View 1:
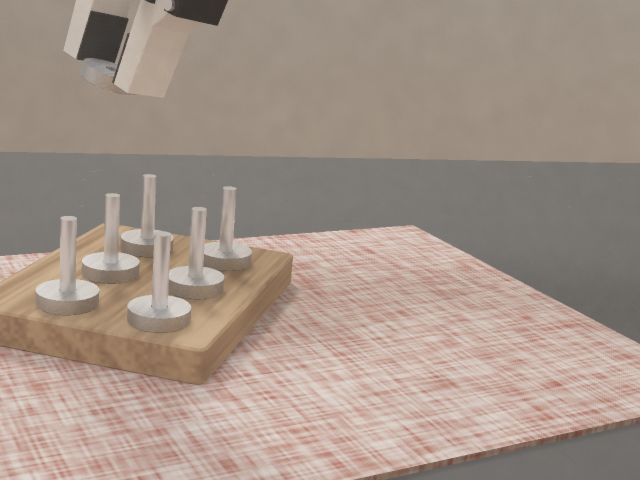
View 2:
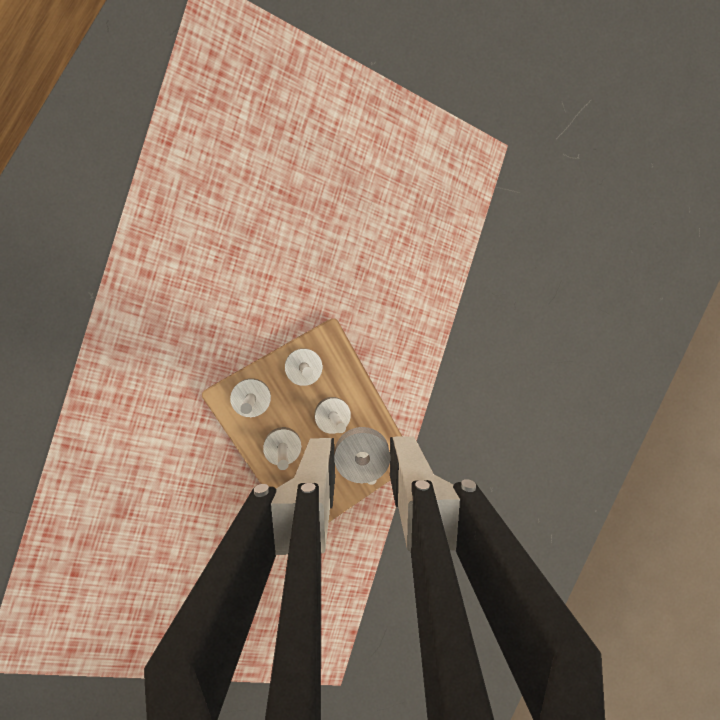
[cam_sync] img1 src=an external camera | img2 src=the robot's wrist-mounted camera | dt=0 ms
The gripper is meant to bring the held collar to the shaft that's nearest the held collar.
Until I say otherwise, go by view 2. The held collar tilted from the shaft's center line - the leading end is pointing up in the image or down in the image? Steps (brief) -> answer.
Leading end at [362, 451]
10 mm back along its center line: [362, 463]
If it were straight, that would be at [367, 459]
The difference has a component of 3.8 px down in the image
At about 2.25 px/mm, that's 3.8 / 2.25 = 1.7 mm
Its back end leans asin(1.7 / 10) = 10° that way, so its leading end points up in the image
=> up

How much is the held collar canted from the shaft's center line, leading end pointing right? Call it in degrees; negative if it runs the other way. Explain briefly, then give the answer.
Leading end at [362, 451]
10 mm back along its center line: [362, 463]
If it were straight, that would be at [367, 459]
The difference has a component of 4.8 px left
At about 2.25 px/mm, that's 4.8 / 2.25 = 2.1 mm
Its back end leans asin(2.1 / 10) = 12° that way, so its leading end points right
=> 12

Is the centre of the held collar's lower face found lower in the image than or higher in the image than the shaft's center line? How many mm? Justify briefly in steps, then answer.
Leading end at [362, 451], shaft at [341, 428]
Gap along the axis ≈ 48.3 mm
Pushed straight on, it lands at [342, 423]
Its miss has a component of 4.2 px up in the image
Scale that way ≈ 1.62 px/mm
Offset = 4.2 / 1.62 = 2.6 mm
=> higher, 2.6 mm
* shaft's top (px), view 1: [112, 195]
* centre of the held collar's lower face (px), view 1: [109, 83]
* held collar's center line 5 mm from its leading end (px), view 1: [112, 72]
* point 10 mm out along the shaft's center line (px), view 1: [113, 172]
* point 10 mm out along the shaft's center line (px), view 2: [344, 432]
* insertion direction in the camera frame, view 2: [-0.24, -0.08, 0.97]
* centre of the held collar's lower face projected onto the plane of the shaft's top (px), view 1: [106, 195]

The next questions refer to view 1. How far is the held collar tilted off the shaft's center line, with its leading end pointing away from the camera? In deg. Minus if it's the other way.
5

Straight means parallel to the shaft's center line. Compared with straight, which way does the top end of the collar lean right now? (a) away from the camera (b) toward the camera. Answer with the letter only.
b
